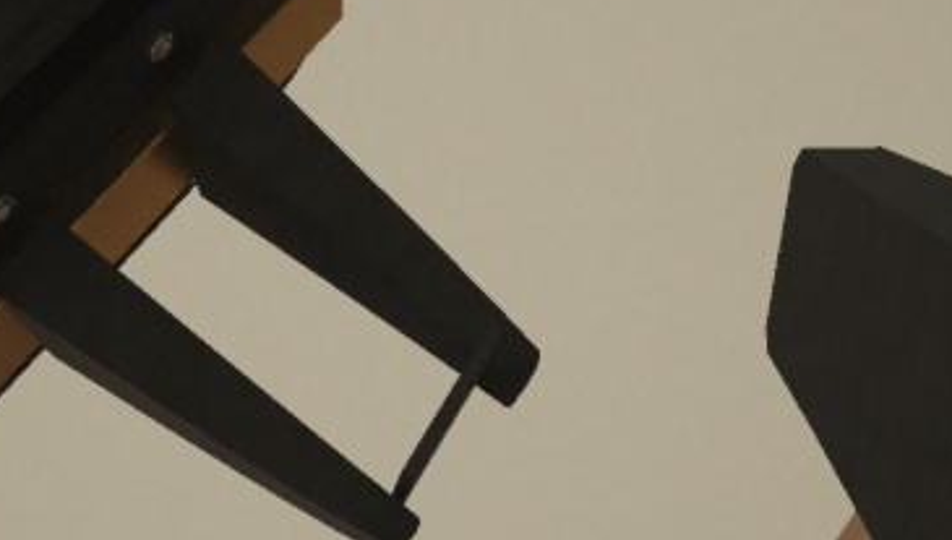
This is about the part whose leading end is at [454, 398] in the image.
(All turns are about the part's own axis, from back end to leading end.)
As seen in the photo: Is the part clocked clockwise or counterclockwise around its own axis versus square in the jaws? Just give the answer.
counterclockwise
